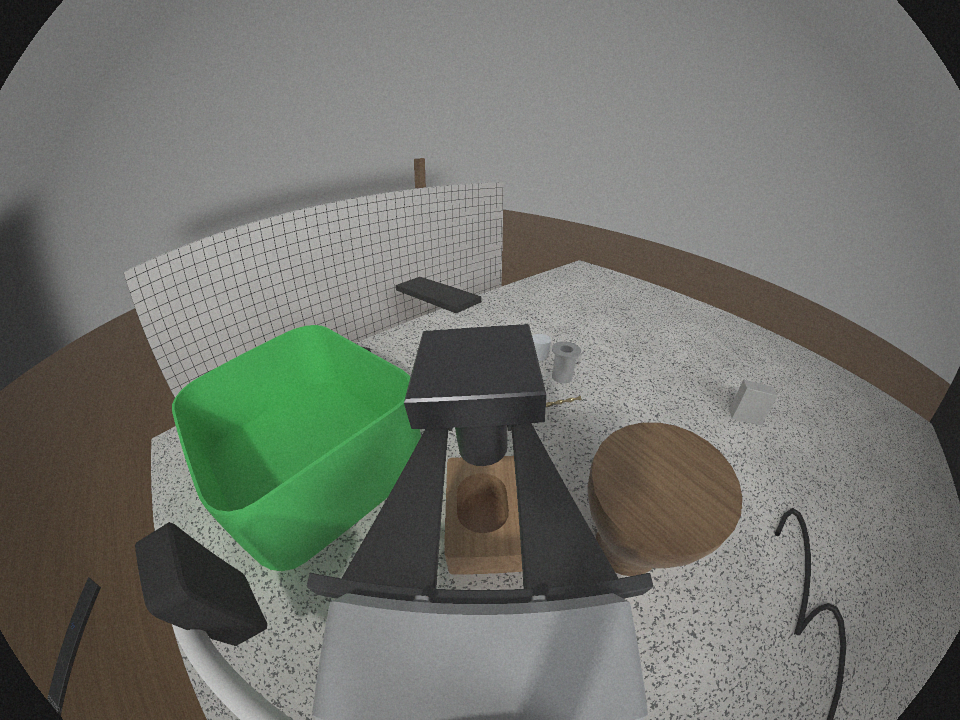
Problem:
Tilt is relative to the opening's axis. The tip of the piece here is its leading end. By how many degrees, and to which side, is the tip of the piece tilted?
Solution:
4° to the right

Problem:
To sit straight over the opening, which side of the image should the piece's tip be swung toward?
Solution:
Left

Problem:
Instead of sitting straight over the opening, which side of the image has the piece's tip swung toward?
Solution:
Right

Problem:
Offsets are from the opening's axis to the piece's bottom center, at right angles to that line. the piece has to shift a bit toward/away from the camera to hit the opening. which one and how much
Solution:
toward, 10.9 mm

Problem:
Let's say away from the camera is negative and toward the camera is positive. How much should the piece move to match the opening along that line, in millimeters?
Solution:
+10.9 mm

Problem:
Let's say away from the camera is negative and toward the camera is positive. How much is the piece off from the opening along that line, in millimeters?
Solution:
-10.9 mm

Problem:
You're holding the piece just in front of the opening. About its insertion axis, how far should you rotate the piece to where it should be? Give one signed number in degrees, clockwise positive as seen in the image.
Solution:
-2°

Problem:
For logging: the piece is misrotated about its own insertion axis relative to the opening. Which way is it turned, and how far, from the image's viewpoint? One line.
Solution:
clockwise 2 degrees
